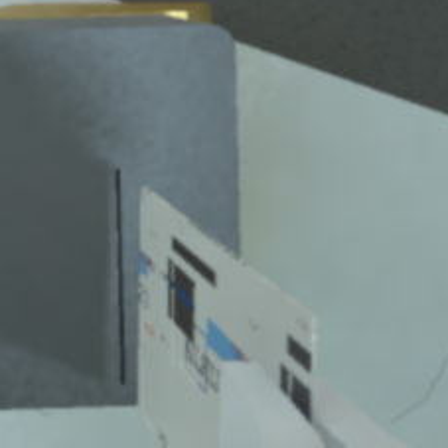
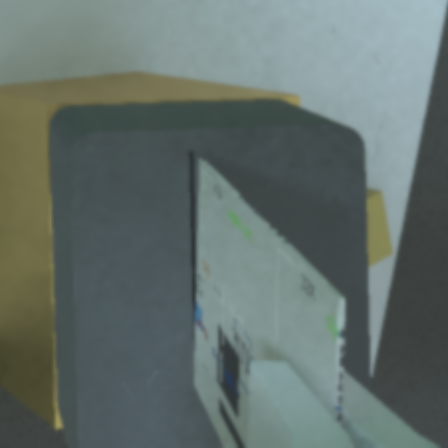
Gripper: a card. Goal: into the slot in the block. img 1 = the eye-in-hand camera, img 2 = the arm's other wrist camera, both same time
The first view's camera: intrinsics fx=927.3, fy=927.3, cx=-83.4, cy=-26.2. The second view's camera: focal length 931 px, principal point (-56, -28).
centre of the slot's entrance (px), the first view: (120, 277)
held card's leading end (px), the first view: (140, 299)
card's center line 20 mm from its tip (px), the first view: (167, 331)
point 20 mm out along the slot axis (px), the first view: (140, 307)
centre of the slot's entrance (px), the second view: (194, 260)
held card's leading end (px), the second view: (198, 271)
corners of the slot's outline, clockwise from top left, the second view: (188, 156), (193, 156), (199, 364), (194, 364)
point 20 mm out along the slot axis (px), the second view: (218, 288)
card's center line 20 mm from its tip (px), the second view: (220, 304)
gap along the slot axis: 11.8 mm
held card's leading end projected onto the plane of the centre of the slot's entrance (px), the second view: (185, 255)
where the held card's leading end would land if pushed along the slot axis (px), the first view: (129, 281)
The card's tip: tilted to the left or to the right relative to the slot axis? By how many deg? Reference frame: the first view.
2.7° left
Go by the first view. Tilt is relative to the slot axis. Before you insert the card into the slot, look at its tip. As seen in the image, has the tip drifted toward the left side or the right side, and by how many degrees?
The left side, 2.7 degrees
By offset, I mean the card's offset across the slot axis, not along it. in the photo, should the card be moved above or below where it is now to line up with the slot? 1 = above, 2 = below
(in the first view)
1
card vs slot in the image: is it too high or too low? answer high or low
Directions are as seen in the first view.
low
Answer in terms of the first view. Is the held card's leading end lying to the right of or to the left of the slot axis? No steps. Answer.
right
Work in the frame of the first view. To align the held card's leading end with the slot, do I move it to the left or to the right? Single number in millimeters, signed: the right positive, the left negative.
-2.2
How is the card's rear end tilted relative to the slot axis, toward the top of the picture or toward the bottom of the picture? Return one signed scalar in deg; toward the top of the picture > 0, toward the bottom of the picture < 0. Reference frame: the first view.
+1.3
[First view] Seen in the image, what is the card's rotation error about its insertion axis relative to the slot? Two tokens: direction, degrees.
clockwise 2.6
